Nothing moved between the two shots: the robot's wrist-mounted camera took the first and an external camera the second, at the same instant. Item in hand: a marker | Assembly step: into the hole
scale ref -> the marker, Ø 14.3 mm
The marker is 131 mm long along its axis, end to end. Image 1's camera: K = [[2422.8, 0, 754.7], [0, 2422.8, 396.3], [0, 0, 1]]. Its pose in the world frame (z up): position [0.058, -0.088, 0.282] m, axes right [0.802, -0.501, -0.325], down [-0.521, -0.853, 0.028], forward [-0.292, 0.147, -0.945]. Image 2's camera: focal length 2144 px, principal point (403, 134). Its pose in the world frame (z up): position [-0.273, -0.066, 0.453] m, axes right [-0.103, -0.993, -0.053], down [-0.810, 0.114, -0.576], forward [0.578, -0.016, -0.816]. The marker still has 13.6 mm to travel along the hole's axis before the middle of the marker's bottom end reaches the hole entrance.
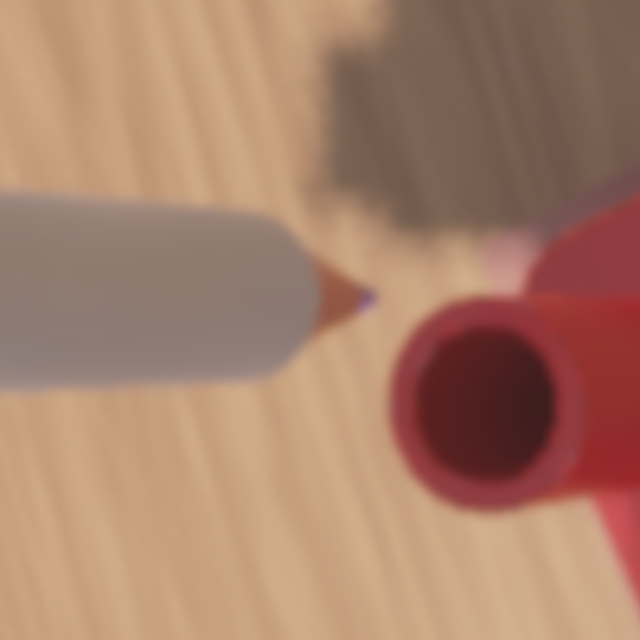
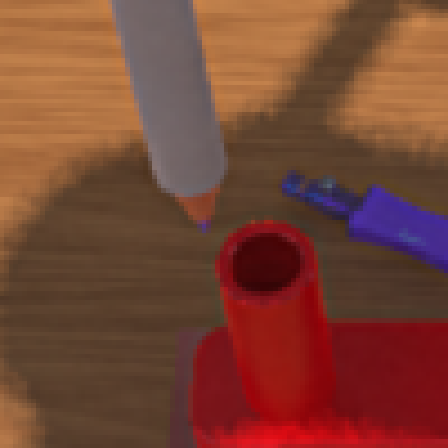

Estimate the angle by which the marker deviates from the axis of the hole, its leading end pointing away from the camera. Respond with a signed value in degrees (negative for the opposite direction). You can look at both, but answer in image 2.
0
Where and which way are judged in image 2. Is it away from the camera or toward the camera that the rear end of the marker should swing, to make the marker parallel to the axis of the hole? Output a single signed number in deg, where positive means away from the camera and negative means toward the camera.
0
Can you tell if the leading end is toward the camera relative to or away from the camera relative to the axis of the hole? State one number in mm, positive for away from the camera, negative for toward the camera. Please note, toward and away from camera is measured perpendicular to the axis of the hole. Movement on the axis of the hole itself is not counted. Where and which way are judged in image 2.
3
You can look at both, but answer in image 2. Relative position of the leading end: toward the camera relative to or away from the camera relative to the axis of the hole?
away
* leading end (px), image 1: (371, 298)
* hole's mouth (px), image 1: (483, 404)
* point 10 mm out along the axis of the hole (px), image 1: (436, 408)
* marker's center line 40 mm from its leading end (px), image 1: (119, 293)
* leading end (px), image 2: (205, 227)
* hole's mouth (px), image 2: (265, 261)
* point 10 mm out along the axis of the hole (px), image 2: (260, 236)
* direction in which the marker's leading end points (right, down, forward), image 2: [0.05, 0.58, 0.82]
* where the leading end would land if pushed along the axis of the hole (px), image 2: (213, 262)
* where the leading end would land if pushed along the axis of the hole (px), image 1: (438, 300)
